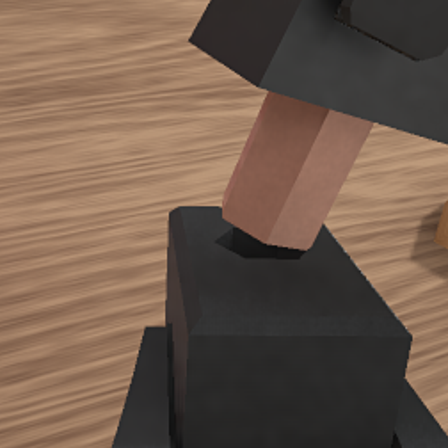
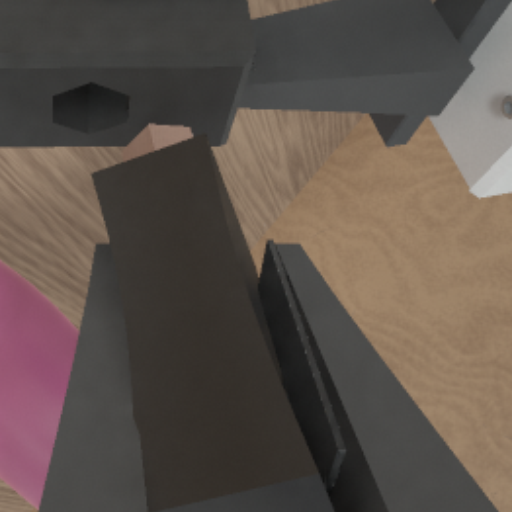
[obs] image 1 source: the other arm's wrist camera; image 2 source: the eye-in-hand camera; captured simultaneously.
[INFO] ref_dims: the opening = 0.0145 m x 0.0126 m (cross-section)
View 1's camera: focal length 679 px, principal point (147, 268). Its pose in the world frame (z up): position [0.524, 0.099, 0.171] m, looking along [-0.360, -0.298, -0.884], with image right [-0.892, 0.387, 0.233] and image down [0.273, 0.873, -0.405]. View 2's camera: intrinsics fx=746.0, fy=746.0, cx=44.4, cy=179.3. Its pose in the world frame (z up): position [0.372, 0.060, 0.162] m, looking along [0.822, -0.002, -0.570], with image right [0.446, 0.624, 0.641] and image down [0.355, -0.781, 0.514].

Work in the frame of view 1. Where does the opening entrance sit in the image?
(264, 242)
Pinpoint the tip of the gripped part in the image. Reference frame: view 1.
(263, 225)
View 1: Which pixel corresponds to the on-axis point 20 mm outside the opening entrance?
(277, 101)
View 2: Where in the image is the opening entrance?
(90, 109)
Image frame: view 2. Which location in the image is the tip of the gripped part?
(161, 152)
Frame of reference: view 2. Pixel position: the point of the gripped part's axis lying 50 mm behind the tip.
(229, 428)
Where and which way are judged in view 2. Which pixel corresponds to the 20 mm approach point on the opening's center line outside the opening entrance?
(92, 216)
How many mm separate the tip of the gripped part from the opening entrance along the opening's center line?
6.7 mm
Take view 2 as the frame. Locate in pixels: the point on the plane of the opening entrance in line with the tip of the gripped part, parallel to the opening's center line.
(158, 119)
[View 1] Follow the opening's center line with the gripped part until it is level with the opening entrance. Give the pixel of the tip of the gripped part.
(258, 274)
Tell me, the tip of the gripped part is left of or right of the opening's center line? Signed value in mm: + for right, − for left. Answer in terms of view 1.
-0.3
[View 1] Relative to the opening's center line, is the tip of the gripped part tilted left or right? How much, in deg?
Left, 19°
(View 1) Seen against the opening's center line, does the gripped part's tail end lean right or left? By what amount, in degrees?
Right, 19°
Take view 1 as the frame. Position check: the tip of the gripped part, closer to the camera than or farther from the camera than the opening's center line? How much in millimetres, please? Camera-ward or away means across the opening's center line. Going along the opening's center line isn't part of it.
Closer, 11.8 mm
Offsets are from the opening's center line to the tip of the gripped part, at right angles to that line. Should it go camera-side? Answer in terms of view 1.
No.
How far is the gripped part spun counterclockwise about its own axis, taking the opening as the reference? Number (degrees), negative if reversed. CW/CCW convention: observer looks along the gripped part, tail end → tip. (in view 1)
22
